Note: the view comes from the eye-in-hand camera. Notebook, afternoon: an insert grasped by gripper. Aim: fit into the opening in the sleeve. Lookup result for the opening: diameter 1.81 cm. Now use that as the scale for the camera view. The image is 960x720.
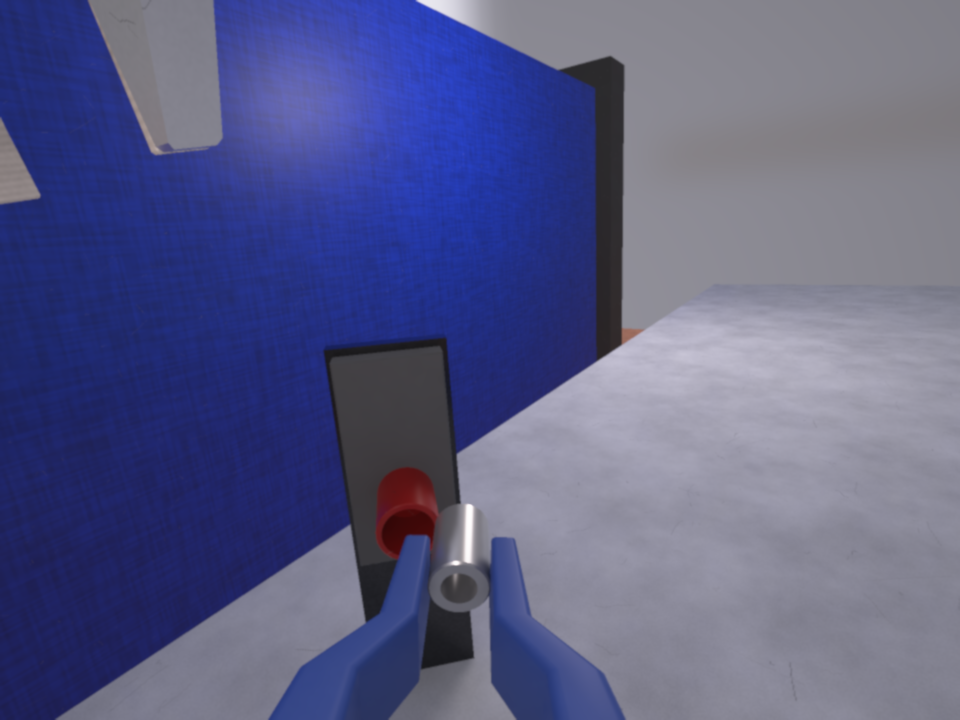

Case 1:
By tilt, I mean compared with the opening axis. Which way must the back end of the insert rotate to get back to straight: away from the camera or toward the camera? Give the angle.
Toward the camera, 3°
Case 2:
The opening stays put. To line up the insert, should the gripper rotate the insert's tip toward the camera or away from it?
Rotate the tip 3° away from the camera.
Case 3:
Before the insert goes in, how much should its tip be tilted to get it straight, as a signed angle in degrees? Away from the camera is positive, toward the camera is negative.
+3°
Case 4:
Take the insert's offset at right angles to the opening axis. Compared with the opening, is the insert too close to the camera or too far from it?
Too close
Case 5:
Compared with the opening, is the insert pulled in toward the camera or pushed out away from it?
Pulled in
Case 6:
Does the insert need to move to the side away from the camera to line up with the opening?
Yes
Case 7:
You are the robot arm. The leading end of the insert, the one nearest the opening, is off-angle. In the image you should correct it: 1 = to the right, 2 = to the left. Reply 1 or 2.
2
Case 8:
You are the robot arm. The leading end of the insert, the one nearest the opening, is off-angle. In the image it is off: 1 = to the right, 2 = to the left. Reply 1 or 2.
1
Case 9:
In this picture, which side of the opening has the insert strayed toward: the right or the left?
It has strayed toward the right.
